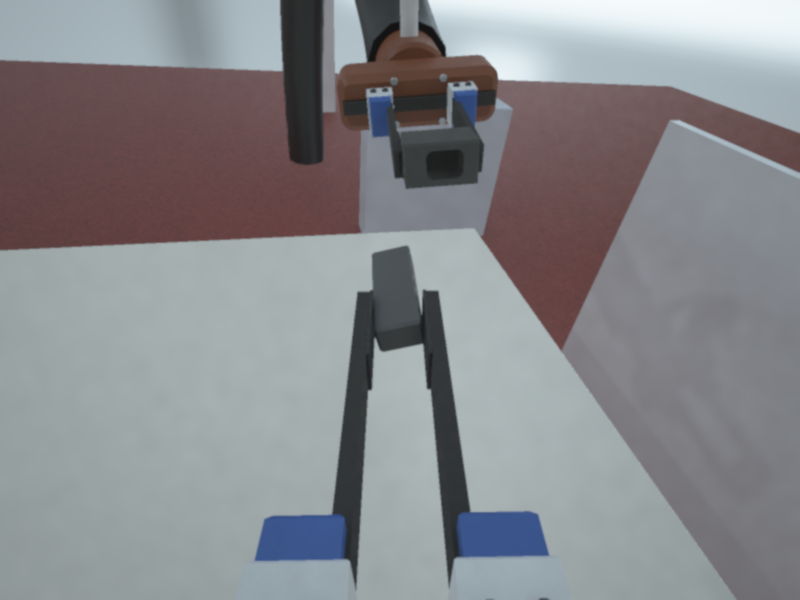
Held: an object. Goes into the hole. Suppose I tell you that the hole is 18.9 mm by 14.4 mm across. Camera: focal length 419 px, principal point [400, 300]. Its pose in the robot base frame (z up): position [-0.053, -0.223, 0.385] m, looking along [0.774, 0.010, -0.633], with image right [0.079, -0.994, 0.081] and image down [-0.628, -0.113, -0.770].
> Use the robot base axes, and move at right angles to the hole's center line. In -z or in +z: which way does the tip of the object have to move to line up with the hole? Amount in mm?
+z, 16.0 mm

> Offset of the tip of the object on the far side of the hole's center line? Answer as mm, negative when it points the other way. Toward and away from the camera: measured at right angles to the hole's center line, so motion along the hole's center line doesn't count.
5.0

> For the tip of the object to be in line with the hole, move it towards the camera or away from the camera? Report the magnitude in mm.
towards, 5.0 mm

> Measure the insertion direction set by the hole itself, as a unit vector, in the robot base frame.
[0.99, 0.13, -0.08]

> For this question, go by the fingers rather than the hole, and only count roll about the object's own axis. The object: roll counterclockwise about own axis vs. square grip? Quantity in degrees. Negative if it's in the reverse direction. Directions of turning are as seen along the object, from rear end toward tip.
12

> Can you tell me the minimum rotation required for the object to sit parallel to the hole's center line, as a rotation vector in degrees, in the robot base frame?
[0, 2, 0]

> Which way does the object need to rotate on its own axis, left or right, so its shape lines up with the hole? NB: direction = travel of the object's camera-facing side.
right

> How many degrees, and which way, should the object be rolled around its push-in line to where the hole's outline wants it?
9° clockwise.

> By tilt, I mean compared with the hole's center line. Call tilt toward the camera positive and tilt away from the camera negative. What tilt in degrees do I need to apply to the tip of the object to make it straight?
-2°

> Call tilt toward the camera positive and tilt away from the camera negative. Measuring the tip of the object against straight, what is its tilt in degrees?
+2°

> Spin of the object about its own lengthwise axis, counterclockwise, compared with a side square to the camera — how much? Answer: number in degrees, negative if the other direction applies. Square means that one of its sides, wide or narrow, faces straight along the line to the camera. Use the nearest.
8

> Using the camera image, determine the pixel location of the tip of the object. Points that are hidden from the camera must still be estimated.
[392, 258]

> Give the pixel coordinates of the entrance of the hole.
[445, 165]

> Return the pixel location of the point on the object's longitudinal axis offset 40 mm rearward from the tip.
[399, 327]

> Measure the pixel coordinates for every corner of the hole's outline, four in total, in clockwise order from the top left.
[426, 151], [464, 148], [463, 177], [426, 180]

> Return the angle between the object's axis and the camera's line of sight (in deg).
32°

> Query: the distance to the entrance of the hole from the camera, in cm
22.2 cm

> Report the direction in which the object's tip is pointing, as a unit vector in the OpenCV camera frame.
[-0.06, -0.61, 0.79]

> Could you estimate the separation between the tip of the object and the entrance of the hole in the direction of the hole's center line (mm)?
69.2 mm

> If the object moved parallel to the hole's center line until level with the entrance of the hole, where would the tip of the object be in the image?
[386, 192]
